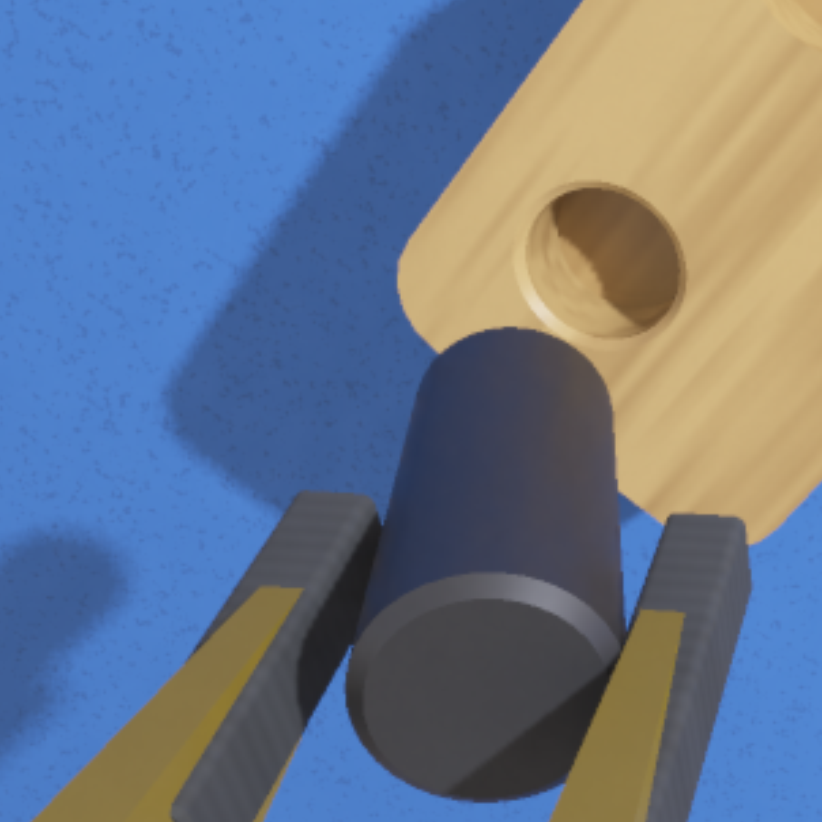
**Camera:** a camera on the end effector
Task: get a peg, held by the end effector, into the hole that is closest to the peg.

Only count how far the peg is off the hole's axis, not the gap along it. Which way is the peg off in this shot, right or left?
It's off to the right.
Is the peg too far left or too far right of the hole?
right
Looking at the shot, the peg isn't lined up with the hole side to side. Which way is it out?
Right
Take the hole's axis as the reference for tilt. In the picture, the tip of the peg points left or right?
left
